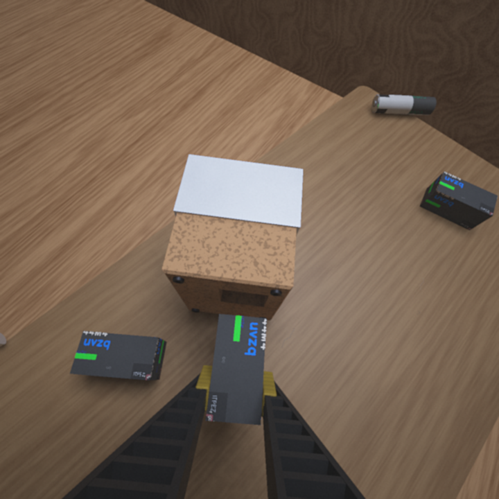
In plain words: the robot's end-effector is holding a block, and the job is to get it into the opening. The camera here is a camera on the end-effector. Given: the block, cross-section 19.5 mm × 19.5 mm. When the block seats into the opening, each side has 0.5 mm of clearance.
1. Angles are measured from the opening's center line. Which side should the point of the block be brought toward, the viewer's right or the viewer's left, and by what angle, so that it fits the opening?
The viewer's right, 2°
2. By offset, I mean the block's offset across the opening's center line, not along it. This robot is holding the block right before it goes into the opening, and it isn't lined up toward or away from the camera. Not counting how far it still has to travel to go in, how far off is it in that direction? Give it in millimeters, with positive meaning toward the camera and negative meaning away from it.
-4.5 mm
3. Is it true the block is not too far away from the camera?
No
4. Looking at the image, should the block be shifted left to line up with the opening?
Yes
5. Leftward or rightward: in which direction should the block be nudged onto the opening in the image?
Leftward
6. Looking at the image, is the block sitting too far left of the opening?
No
